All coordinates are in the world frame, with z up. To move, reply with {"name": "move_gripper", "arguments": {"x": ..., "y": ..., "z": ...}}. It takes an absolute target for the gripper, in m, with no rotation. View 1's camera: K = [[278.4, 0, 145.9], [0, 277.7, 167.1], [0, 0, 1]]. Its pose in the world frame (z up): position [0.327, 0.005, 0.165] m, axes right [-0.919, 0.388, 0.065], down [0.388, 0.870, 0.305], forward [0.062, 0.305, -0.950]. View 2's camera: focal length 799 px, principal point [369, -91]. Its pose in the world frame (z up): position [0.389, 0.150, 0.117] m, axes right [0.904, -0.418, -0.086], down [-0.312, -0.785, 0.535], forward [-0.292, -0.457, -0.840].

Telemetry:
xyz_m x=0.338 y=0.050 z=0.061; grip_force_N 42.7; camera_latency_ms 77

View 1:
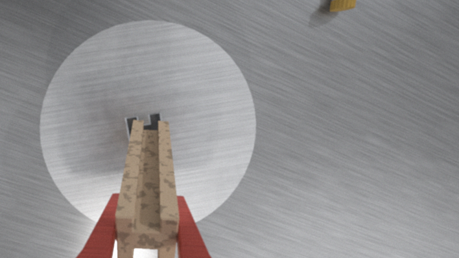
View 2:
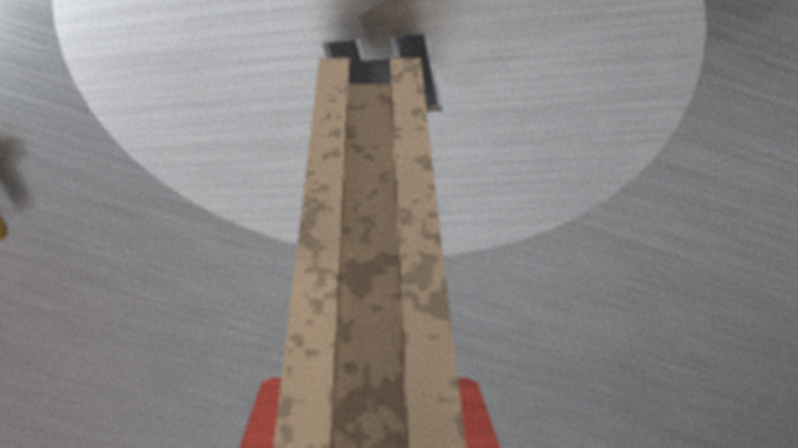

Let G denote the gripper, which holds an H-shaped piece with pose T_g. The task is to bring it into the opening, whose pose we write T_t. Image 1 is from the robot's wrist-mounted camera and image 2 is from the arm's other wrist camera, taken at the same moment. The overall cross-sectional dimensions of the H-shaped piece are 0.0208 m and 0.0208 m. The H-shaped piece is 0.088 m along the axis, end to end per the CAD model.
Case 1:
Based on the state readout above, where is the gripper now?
x=0.338 y=0.050 z=0.061

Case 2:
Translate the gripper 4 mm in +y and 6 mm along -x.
{"name": "move_gripper", "arguments": {"x": 0.332, "y": 0.054, "z": 0.061}}

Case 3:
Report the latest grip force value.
42.7 N
